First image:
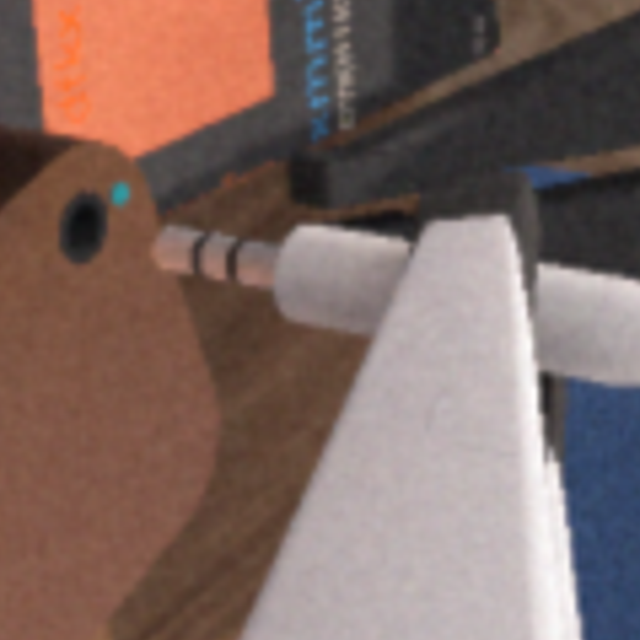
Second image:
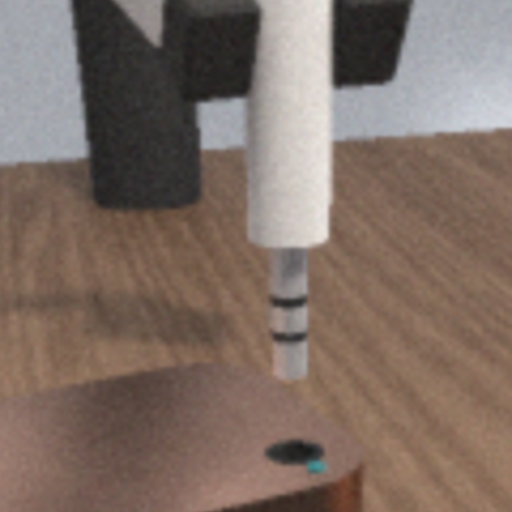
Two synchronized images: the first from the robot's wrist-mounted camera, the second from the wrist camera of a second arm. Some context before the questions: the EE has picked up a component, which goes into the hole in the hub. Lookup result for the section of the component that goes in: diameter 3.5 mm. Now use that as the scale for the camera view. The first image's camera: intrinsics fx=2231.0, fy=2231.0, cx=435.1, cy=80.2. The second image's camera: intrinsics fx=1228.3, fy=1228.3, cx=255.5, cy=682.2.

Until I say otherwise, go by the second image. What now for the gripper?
It's lined up and straight, so slide it straight in.
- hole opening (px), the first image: (83, 227)
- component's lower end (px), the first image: (162, 246)
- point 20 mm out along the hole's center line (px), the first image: (276, 265)
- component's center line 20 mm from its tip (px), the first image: (365, 284)
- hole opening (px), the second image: (295, 452)
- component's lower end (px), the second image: (289, 378)
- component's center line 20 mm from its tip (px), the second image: (288, 170)
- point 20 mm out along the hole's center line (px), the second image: (292, 259)
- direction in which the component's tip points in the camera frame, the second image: [0.02, 0.82, 0.57]
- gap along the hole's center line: 8 mm
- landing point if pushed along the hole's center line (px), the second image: (291, 453)
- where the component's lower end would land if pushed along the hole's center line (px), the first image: (85, 231)
